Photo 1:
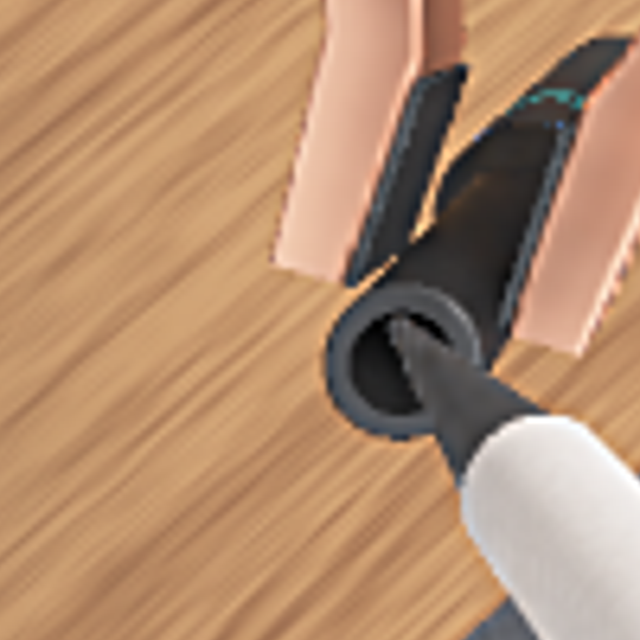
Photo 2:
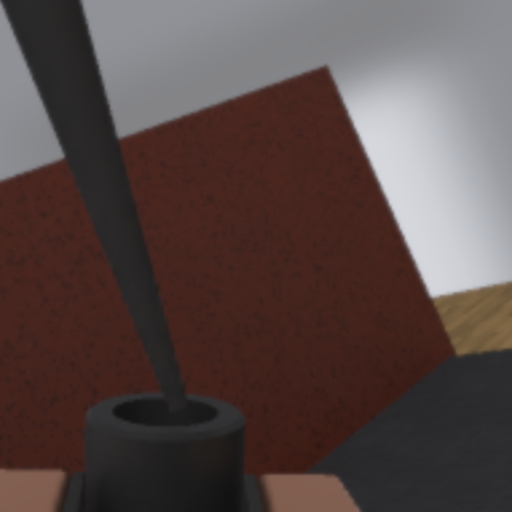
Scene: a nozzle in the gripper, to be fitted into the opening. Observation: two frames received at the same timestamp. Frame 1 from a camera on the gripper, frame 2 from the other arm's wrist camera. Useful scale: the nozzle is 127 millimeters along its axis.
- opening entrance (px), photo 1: (401, 363)
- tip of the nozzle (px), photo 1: (398, 326)
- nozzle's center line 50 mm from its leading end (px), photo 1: (540, 494)
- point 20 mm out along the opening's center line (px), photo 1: (336, 443)
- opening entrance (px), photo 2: (165, 411)
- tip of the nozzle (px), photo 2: (178, 405)
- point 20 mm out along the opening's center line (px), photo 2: (171, 149)
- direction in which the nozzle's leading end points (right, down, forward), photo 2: [0.31, 0.95, 0.08]
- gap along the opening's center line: 1.2 mm
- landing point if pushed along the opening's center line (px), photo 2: (178, 423)
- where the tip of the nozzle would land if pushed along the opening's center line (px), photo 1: (402, 322)
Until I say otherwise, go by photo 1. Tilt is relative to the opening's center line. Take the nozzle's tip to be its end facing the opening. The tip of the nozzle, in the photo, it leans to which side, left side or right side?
left
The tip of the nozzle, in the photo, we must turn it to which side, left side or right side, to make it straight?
right
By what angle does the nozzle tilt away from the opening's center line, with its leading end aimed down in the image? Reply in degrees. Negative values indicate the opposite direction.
2
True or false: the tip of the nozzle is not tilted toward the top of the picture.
True
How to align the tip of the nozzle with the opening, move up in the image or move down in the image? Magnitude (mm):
down, 3.2 mm
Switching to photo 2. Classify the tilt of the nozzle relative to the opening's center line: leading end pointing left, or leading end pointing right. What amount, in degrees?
right, 19°
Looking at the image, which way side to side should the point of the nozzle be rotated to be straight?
Left
